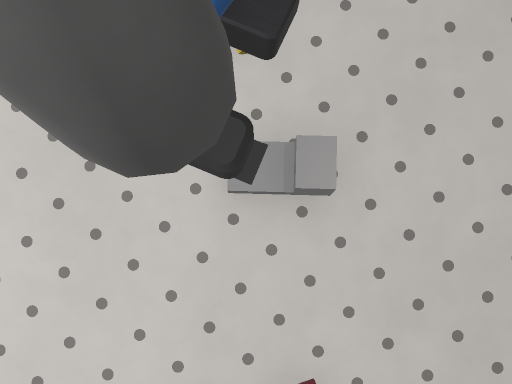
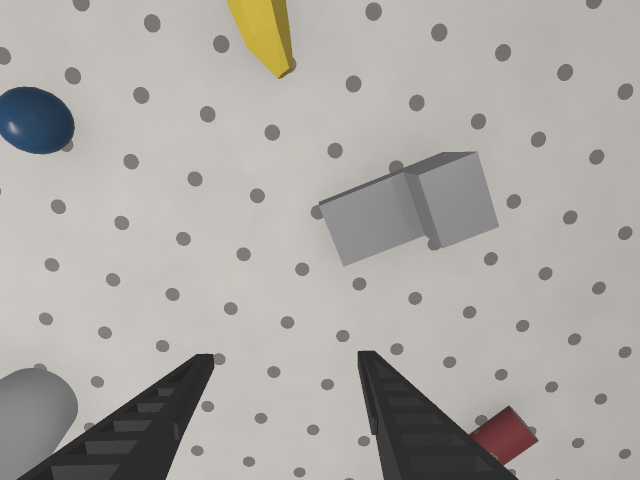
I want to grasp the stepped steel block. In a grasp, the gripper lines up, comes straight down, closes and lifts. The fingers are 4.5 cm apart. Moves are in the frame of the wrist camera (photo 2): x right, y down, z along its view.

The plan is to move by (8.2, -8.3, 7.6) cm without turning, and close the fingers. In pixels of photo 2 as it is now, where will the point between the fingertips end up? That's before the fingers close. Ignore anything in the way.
(455, 152)

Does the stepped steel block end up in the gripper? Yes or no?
No
